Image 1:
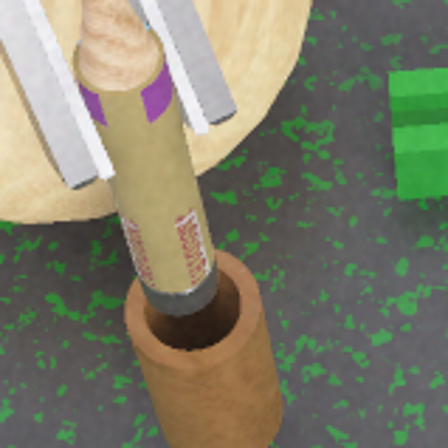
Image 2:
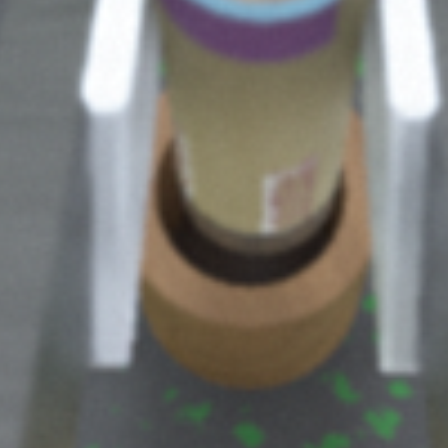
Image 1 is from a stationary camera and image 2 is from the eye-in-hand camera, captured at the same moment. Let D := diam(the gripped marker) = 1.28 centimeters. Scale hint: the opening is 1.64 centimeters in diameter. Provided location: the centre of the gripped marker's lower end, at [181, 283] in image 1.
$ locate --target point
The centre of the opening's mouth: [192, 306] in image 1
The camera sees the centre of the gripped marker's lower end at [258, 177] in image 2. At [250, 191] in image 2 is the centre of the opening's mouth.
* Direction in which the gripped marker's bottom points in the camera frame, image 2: [0.01, 0.30, 0.95]
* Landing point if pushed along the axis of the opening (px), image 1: [187, 306]
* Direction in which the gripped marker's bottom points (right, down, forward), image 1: [0.00, 0.48, 0.88]
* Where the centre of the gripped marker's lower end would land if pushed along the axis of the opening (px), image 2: [258, 197]
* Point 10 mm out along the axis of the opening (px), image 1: [185, 279]
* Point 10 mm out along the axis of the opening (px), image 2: [250, 166]
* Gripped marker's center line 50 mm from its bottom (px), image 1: [137, 125]
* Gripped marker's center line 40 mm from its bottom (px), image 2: [261, 45]

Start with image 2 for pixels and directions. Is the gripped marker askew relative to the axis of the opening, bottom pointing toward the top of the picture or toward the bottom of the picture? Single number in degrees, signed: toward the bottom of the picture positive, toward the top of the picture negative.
0
